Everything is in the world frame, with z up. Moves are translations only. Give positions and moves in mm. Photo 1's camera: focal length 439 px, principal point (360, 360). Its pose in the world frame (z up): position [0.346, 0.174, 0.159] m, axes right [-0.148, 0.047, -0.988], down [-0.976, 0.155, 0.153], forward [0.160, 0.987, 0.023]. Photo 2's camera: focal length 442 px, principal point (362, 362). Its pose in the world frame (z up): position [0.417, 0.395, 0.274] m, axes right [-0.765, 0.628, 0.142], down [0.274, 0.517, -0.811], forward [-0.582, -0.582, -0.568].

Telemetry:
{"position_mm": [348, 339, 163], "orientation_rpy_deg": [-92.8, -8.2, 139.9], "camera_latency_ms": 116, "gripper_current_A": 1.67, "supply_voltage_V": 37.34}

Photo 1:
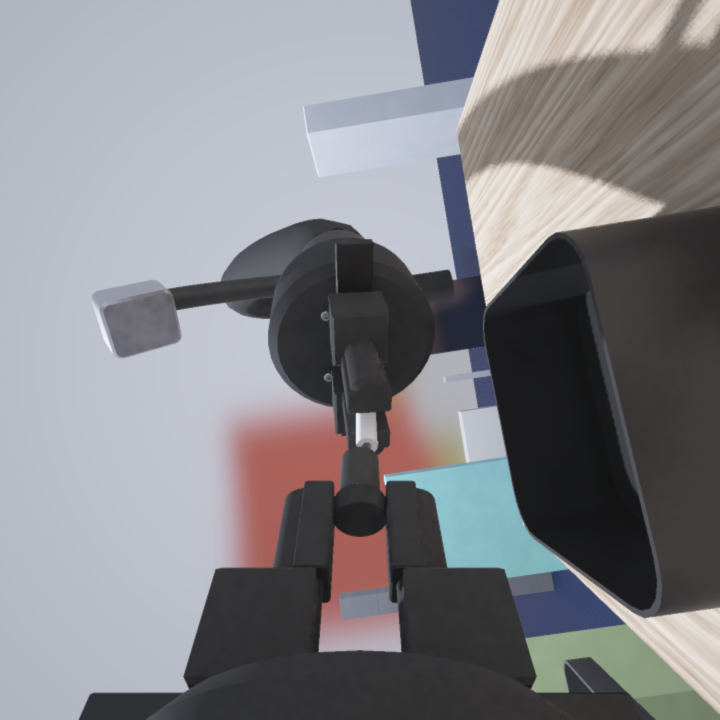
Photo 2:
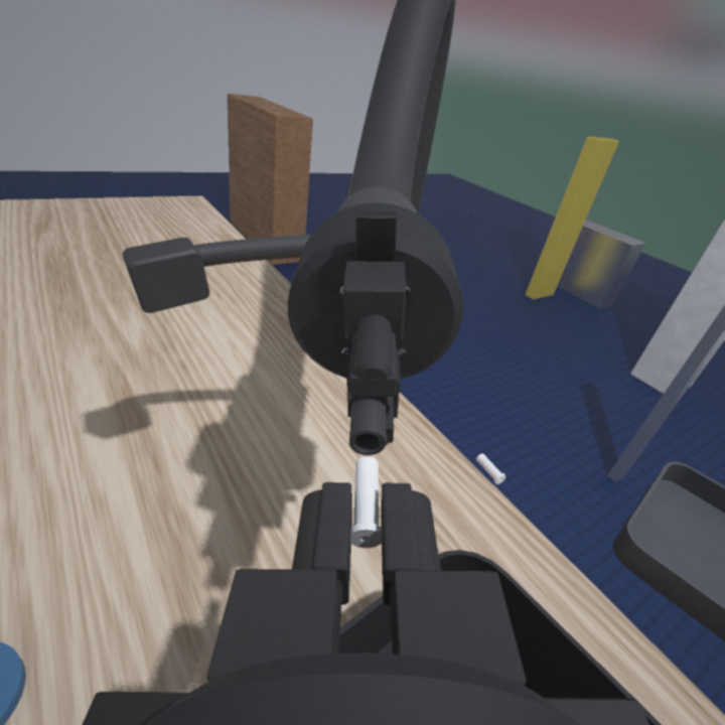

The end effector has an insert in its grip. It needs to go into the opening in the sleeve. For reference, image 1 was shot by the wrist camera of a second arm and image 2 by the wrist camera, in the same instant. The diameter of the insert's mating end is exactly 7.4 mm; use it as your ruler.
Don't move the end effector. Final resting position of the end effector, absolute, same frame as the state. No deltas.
[348, 339, 163]

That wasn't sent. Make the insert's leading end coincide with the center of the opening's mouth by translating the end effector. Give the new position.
[344, 334, 166]
